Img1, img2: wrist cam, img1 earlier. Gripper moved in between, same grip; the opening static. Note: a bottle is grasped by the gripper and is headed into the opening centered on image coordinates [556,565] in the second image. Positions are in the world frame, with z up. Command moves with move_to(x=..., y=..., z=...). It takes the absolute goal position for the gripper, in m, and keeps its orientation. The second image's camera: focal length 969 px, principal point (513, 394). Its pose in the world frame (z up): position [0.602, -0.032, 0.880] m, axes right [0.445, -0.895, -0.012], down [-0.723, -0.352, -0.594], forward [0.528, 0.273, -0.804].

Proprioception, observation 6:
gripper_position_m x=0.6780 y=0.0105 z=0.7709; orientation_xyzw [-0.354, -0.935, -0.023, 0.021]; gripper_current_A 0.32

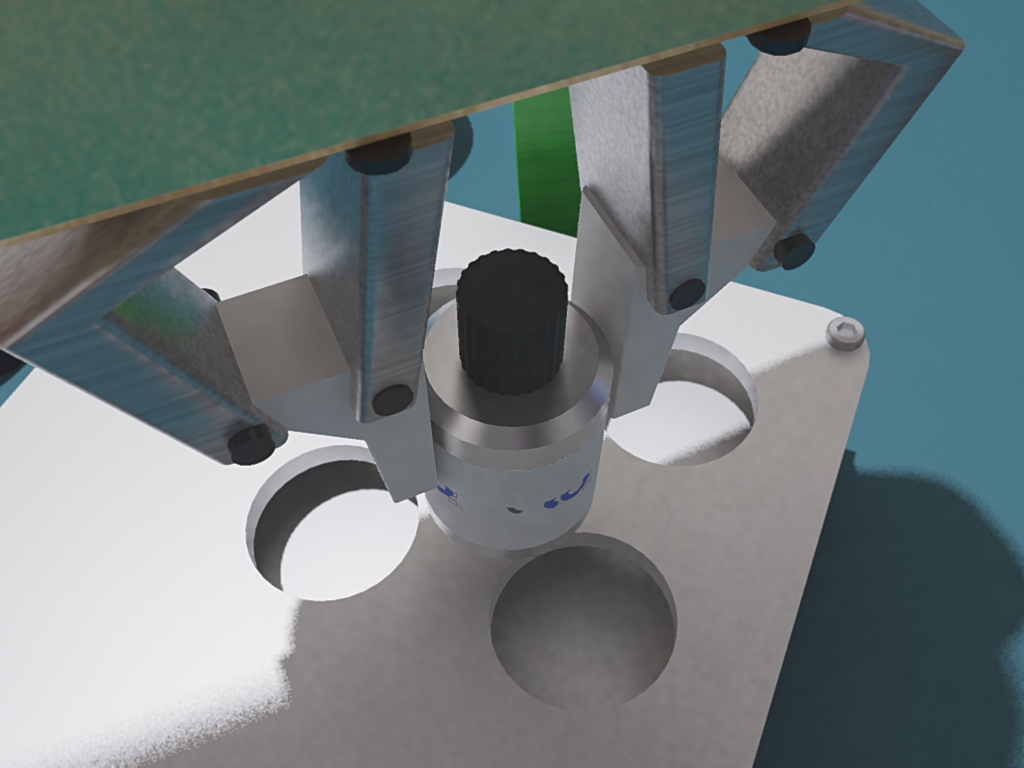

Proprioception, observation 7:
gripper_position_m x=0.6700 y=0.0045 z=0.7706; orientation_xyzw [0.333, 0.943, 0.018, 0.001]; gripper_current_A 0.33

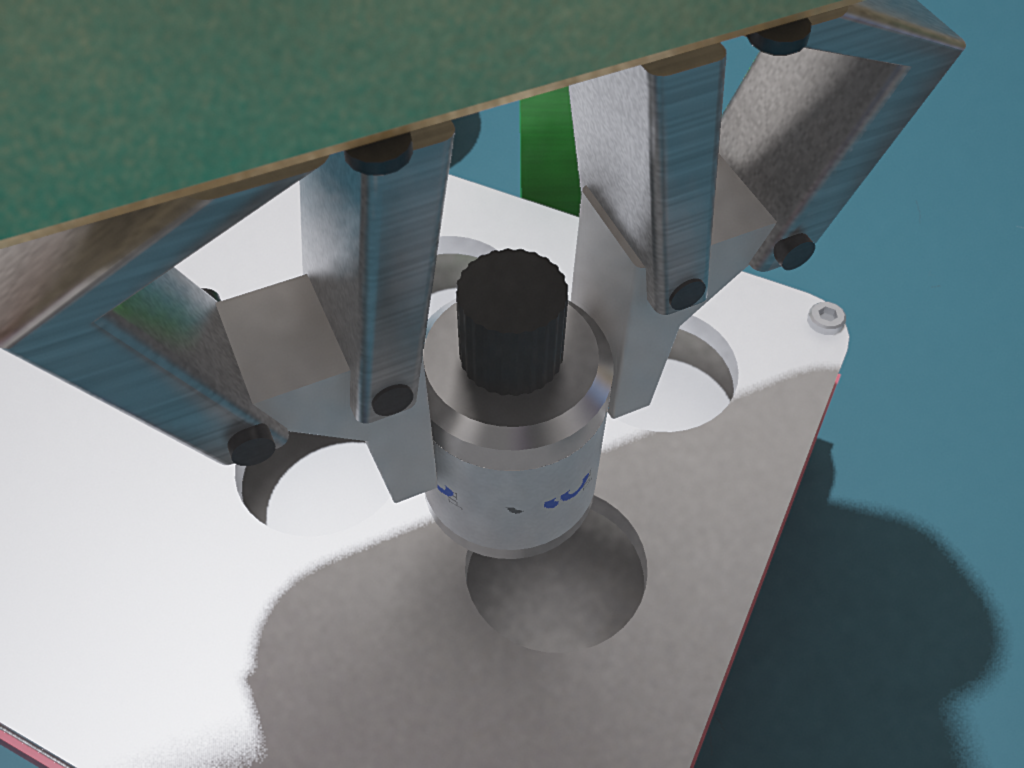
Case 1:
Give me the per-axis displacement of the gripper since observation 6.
x=-0.0080 y=-0.0060 z=-0.0003
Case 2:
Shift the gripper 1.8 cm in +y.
move_to(x=0.6700, y=0.0225, z=0.7706)
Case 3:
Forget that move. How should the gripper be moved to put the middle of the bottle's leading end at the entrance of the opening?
move_to(x=0.6671, y=-0.0051, z=0.7580)
